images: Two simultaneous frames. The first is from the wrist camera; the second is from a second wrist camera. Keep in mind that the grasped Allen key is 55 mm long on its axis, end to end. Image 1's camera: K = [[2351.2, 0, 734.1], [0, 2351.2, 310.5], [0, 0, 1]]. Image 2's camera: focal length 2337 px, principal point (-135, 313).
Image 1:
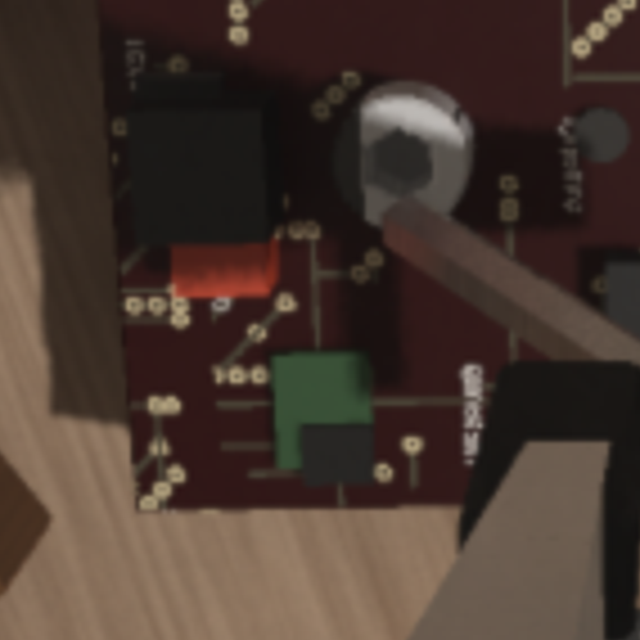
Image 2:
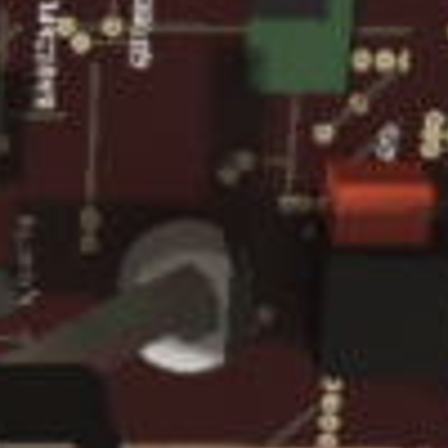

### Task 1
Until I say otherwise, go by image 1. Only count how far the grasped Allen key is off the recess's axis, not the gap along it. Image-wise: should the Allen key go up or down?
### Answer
Up
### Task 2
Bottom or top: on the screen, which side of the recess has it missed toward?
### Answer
bottom
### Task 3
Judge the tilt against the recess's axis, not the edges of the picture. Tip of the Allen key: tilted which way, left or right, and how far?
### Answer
31° to the left
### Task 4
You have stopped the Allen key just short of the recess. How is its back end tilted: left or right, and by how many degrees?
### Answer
Right, 31°
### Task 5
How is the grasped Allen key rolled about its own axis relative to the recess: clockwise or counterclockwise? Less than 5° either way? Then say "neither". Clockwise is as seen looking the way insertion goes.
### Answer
neither
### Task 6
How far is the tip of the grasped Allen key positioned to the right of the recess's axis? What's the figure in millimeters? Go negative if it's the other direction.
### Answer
+0.7
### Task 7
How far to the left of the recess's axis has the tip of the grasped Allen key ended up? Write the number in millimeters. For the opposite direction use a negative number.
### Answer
-0.7
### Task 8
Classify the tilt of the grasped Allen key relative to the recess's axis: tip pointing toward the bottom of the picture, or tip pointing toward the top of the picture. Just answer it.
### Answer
Up
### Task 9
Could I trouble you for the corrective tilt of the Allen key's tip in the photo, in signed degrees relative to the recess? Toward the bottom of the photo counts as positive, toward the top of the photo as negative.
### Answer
+6°
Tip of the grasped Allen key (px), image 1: (405, 222)
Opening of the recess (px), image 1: (399, 164)
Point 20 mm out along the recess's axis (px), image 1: (372, 224)
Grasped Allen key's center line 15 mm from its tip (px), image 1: (495, 282)
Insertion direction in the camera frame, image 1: [-0.04, -0.27, 0.96]
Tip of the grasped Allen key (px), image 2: (189, 290)
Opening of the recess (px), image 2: (191, 313)
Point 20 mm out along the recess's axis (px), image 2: (214, 423)
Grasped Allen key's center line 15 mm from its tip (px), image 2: (100, 338)
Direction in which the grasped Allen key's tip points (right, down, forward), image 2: [0.55, -0.25, 0.80]
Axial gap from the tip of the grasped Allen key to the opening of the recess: 4.0 mm
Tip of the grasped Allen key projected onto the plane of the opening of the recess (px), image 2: (185, 271)
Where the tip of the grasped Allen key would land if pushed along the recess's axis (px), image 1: (409, 210)
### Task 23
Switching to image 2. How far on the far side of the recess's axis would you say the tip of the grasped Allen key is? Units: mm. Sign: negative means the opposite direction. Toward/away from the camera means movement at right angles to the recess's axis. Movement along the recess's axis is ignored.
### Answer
-3.8
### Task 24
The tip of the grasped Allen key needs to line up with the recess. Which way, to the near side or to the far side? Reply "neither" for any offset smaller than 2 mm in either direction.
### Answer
Far side
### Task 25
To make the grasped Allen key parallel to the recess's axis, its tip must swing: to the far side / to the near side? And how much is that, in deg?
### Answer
15° to the near side
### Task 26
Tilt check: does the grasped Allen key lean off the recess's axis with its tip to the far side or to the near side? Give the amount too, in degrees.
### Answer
15° to the far side
